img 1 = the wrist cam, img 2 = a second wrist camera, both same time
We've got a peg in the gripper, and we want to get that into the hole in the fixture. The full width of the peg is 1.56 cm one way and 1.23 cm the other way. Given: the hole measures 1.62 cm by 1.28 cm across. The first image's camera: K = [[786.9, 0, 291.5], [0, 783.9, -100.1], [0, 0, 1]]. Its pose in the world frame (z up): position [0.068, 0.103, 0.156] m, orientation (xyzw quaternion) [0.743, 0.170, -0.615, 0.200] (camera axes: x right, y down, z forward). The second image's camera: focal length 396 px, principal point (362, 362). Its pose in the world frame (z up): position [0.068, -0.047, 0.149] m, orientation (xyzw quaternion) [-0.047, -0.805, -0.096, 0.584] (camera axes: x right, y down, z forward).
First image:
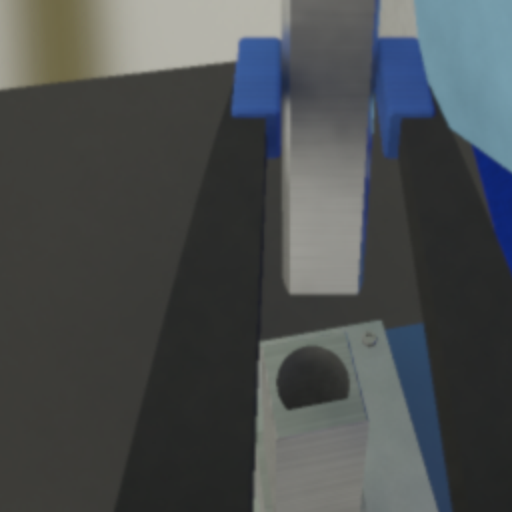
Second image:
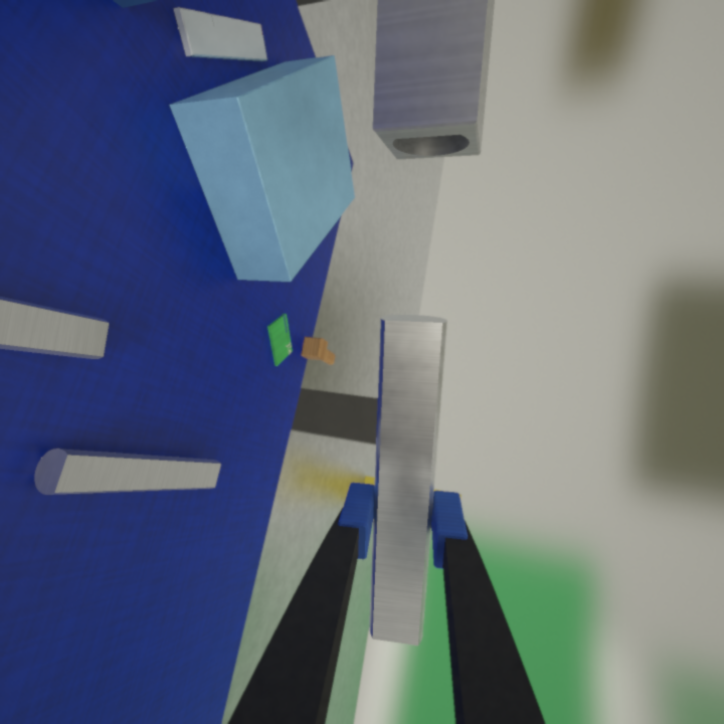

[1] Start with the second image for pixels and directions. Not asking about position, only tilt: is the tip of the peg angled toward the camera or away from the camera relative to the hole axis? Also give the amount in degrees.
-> toward, 2.3 deg

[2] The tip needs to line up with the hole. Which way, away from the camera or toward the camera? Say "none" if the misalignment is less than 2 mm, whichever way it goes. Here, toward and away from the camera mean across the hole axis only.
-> none

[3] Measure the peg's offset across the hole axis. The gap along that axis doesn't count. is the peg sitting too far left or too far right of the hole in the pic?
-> too far left

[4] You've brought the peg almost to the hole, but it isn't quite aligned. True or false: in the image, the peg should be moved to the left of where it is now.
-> False

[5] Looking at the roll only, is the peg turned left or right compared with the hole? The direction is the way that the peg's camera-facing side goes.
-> right

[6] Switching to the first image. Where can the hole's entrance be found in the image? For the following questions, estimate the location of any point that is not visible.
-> (313, 382)

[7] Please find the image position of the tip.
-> (323, 273)

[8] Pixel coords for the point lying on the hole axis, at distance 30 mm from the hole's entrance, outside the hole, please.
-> (316, 299)

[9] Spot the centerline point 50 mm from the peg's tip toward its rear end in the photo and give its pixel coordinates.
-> (328, 75)

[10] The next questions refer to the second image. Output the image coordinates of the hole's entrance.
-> (430, 144)

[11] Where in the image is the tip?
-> (413, 318)

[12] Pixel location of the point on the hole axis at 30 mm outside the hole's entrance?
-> (420, 286)

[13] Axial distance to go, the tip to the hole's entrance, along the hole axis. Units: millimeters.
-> 38 mm

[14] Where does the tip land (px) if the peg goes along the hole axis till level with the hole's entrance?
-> (424, 145)

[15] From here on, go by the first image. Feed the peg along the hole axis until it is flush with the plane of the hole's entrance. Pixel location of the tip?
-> (318, 379)
